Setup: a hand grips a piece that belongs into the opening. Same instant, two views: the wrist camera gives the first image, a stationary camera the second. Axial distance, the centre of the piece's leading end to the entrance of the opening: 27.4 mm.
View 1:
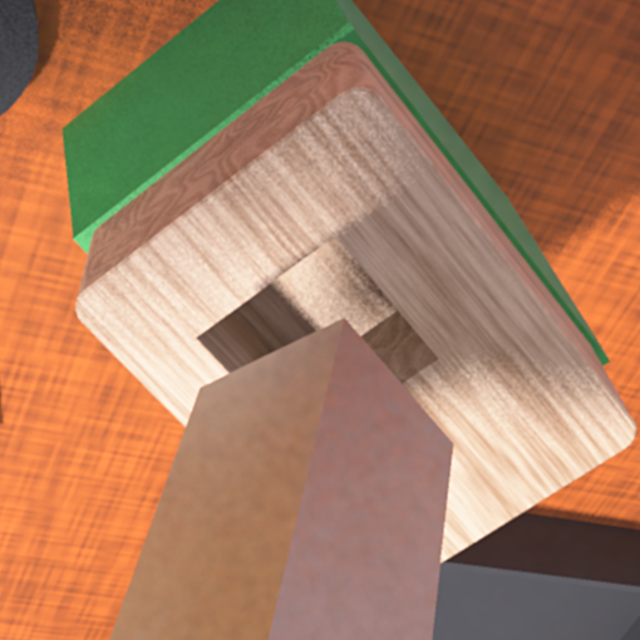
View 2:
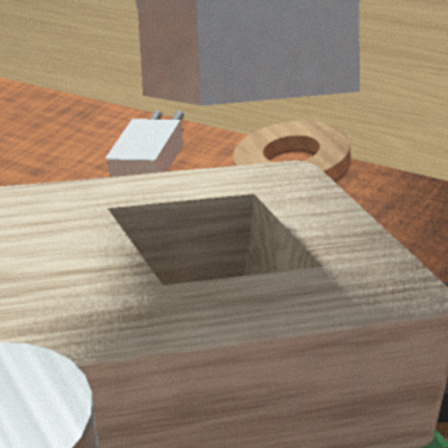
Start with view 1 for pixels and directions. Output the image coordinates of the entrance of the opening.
x=318, y=348
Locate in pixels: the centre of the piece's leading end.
x=325, y=415
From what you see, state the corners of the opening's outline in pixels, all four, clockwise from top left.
x=195, y=337, x=335, y=236, x=439, y=358, x=302, y=450
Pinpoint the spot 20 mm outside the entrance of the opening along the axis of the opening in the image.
x=327, y=408
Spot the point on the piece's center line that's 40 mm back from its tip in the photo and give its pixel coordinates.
x=275, y=630
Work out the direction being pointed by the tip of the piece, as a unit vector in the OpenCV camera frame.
[0.21, -0.61, 0.76]
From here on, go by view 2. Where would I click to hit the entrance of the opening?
x=211, y=236
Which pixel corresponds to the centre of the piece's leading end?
x=247, y=93
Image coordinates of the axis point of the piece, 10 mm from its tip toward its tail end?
x=245, y=32
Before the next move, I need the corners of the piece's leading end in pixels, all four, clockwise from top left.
x=142, y=95, x=287, y=83, x=360, y=91, x=200, y=105
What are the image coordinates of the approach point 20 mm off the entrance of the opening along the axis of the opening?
x=222, y=132
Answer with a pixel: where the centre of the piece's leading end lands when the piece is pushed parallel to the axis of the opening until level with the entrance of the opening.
x=231, y=238
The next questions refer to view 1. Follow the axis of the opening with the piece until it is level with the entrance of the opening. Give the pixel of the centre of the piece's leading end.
x=313, y=331
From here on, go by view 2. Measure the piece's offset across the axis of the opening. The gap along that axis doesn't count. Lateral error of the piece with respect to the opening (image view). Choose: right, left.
Right
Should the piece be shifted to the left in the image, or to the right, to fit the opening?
It should be shifted to the left.
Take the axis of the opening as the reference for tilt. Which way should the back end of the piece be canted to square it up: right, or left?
It should be canted right.
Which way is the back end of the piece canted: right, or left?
It's canted left.
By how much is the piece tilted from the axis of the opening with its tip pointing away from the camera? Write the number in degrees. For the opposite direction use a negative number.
-16
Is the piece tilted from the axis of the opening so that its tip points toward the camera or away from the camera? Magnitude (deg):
toward, 16°
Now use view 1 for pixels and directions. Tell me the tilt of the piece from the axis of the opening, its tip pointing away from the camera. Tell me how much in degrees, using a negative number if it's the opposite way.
-10
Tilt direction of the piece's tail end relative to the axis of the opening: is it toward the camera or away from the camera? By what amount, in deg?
away, 10°
